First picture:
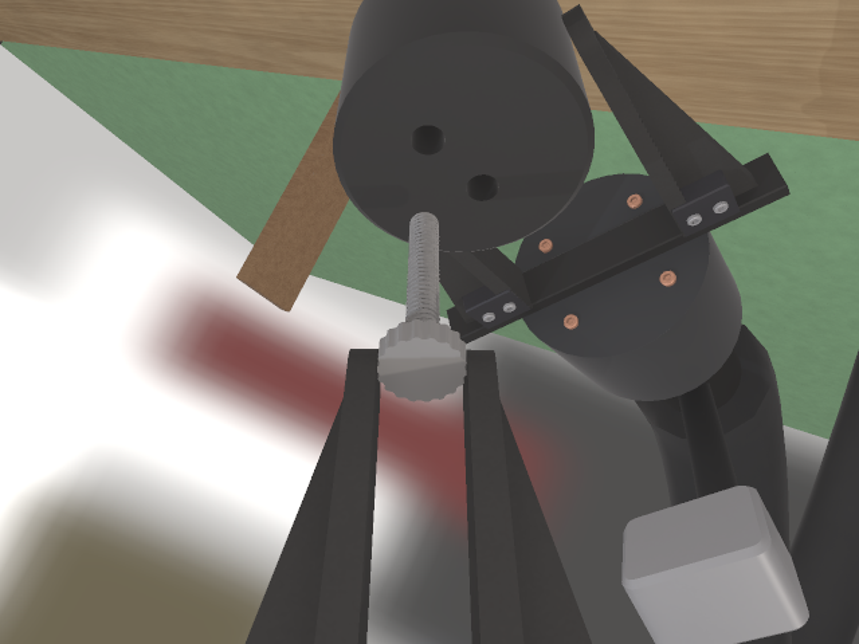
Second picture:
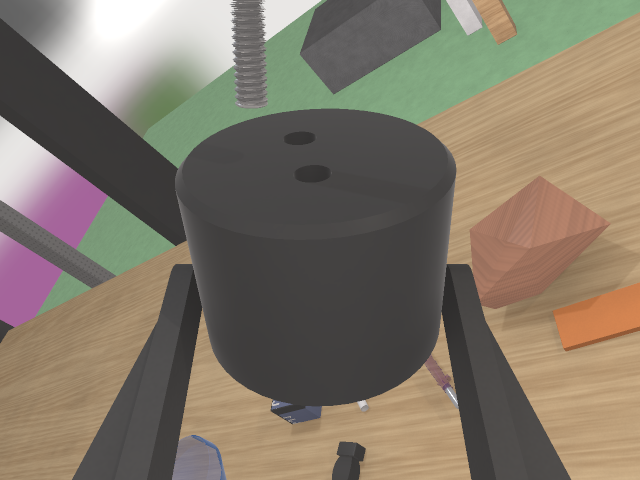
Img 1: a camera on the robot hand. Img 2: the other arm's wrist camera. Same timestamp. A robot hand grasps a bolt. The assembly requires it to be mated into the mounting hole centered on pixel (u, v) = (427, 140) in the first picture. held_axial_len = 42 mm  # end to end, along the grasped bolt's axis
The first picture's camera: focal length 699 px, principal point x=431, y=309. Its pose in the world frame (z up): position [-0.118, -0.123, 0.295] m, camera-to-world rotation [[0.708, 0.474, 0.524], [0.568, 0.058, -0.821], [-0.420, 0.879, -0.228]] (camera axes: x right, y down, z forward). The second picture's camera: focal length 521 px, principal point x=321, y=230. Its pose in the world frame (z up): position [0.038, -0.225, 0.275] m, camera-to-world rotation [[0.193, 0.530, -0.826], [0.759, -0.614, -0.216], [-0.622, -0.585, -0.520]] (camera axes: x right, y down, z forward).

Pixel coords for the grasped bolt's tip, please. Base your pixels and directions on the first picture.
x=424, y=223
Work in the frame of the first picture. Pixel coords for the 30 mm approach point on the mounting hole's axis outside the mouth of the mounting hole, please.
x=427, y=241
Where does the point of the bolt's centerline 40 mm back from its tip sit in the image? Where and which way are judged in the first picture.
x=421, y=363
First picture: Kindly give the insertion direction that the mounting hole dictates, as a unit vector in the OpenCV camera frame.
[0.00, -0.74, 0.67]
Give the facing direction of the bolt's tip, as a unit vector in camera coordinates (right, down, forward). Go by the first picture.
[0.00, -0.65, 0.76]
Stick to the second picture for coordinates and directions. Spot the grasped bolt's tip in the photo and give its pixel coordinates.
x=251, y=104
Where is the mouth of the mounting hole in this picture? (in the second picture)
x=299, y=138
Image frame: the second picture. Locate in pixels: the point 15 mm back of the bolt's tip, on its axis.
x=248, y=14
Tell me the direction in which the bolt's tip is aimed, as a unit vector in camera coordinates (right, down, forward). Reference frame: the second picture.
[-0.02, 0.89, 0.45]
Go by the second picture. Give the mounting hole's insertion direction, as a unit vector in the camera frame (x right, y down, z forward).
[0.05, 0.84, 0.55]
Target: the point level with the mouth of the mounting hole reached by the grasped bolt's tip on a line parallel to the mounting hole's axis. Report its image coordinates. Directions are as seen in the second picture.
x=258, y=160
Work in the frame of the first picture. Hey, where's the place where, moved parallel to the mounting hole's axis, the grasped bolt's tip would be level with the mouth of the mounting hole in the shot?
x=424, y=189
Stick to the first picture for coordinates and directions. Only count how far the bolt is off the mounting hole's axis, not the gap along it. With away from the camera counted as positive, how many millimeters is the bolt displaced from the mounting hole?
12.3 mm
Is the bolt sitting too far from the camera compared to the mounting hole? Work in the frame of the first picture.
Yes
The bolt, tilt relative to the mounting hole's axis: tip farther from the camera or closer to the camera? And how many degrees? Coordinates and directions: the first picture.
farther, 7°
